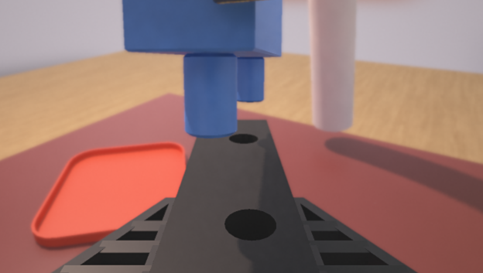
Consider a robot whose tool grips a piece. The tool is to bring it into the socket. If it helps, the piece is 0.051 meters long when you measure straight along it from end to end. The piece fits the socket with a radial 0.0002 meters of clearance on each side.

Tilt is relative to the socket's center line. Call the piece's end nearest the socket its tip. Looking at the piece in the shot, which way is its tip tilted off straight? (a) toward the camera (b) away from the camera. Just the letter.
a
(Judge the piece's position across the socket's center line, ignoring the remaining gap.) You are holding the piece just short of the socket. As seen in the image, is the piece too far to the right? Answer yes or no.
No
